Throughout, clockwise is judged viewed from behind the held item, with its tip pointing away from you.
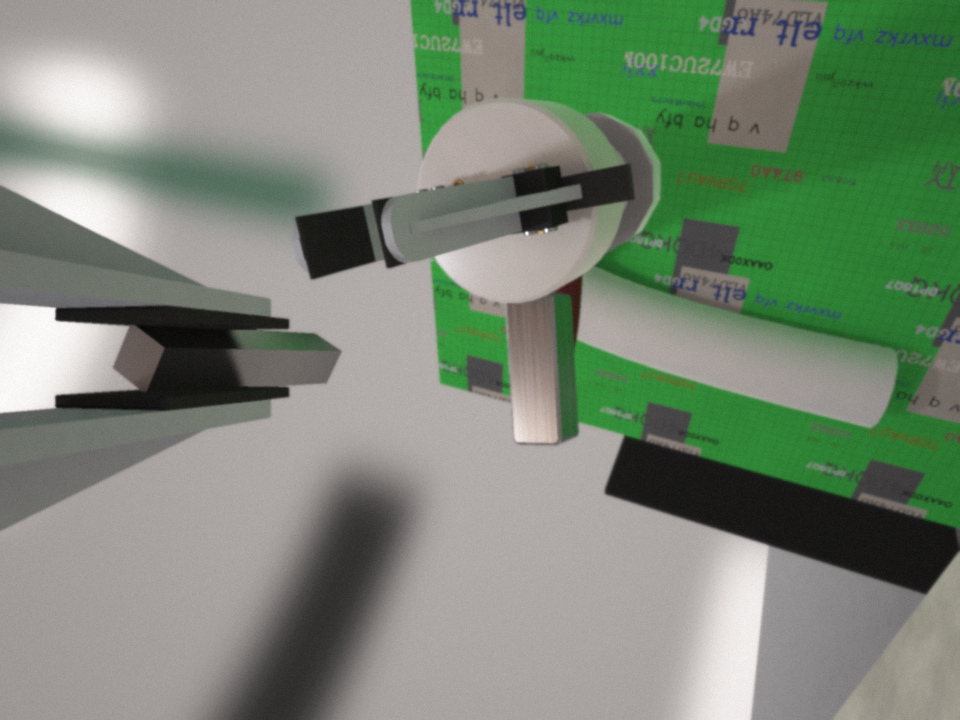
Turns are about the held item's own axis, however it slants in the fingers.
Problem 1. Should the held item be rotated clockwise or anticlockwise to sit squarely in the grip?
Anticlockwise
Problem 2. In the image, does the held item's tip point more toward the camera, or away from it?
Away
